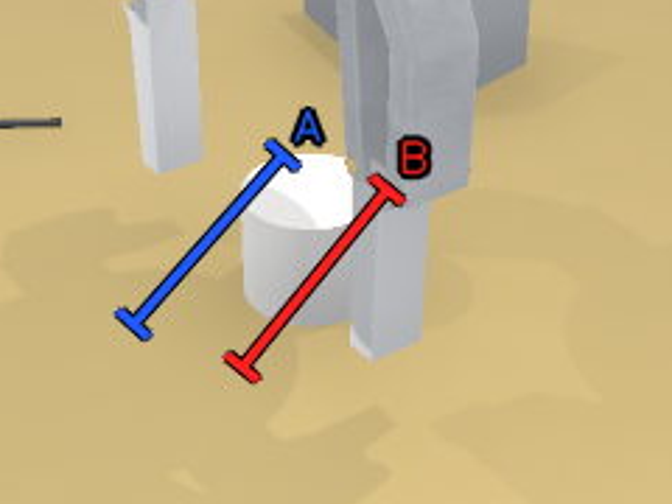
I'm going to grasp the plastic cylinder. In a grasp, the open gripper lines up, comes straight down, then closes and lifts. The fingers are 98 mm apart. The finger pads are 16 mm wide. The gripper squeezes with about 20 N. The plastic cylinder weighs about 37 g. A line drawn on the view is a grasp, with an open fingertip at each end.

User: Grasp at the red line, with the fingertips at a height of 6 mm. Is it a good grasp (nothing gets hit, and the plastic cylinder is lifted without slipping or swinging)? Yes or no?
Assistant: Yes
